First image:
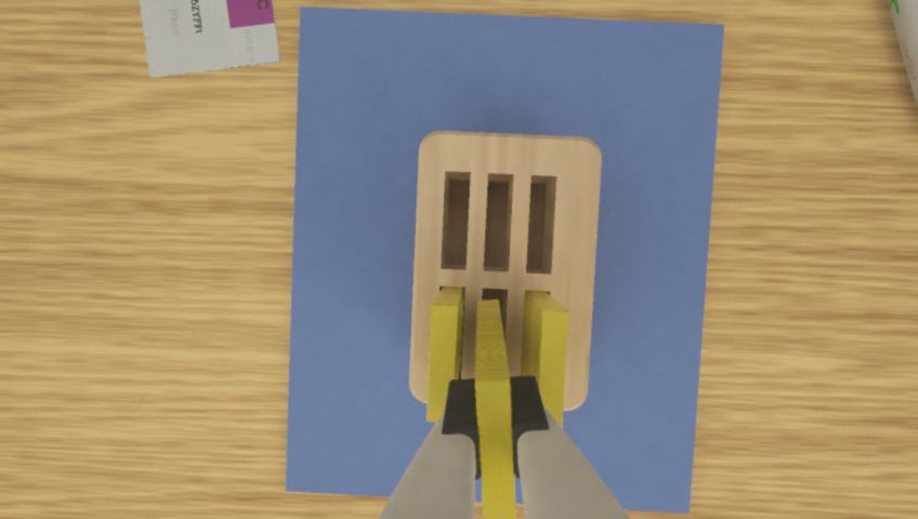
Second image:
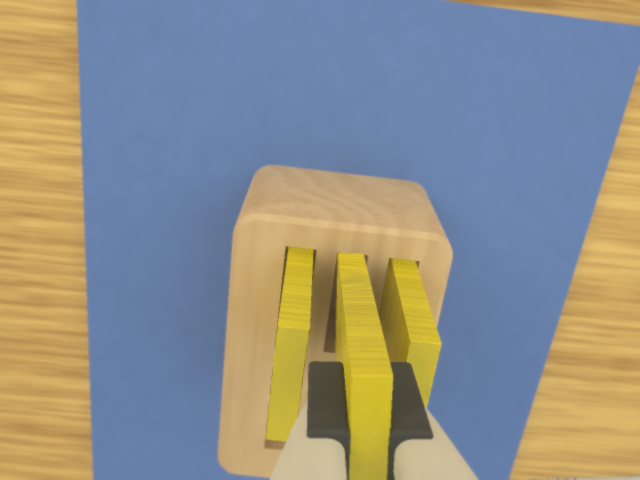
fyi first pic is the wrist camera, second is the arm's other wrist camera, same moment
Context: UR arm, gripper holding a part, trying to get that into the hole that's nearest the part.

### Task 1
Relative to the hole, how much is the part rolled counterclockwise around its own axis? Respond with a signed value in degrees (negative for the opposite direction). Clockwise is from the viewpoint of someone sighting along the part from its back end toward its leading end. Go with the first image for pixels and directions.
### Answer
6
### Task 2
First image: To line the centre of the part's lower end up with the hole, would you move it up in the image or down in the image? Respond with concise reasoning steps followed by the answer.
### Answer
Leading end at (490, 345), hole at (492, 336)
Gap along the axis ≈ 3.6 mm
Pushed straight in, it lands at (490, 343)
Its miss has a component of 6.2 px down in the image
Scale that way ≈ 3.07 px/mm
Offset = 6.2 / 3.07 = 2.0 mm
Final answer: up
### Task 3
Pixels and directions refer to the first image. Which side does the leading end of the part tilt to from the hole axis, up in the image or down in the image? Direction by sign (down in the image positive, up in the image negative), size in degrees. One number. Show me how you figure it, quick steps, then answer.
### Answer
Leading end at (490, 345)
50 mm back along its center line: (494, 420)
If it were straight, that would be at (496, 394)
The difference has a component of 26.7 px down in the image
At about 4.51 px/mm, that's 26.7 / 4.51 = 5.9 mm
Its back end leans asin(5.9 / 50) = 7° that way, so its leading end points up in the image
Final answer: -7
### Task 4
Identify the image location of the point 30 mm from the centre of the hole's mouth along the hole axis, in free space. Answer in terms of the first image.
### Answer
(496, 359)
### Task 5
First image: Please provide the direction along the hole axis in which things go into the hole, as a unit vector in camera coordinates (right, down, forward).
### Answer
[0.02, -0.05, 1.00]
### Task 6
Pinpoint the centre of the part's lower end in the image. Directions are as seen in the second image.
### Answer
(348, 305)
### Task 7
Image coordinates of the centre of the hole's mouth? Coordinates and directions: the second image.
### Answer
(344, 305)
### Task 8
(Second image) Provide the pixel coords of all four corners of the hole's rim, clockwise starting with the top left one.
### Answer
(337, 251), (368, 255), (351, 355), (323, 351)
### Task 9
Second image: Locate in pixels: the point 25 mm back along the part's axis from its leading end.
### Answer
(354, 349)
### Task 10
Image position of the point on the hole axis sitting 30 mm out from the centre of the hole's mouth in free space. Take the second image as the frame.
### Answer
(348, 371)
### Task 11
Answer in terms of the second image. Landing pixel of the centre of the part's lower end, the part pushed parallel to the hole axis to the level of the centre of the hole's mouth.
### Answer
(348, 299)
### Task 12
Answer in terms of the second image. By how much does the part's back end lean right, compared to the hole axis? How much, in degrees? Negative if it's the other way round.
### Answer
1
